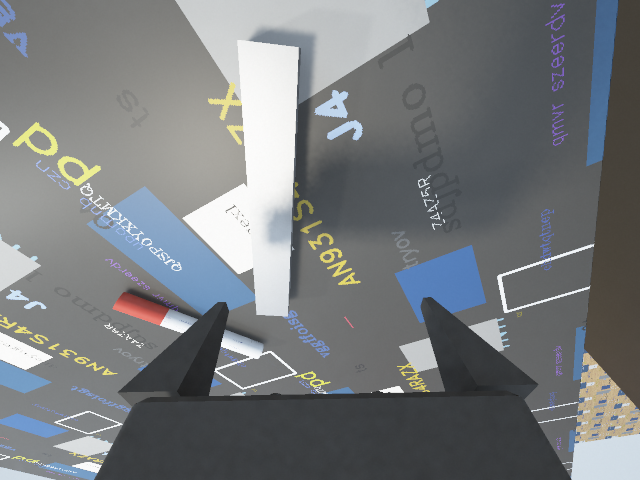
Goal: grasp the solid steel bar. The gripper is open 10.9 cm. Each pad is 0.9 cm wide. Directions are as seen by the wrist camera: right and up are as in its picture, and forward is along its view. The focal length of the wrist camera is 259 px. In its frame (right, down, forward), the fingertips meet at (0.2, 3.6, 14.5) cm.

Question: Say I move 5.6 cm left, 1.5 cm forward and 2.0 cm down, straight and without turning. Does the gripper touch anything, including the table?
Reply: No.
